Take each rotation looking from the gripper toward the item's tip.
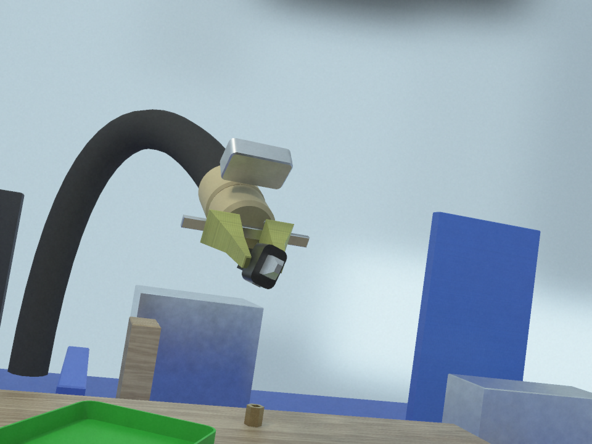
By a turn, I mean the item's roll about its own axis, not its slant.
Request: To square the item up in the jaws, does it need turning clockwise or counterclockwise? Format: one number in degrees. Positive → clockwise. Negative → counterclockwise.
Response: 18
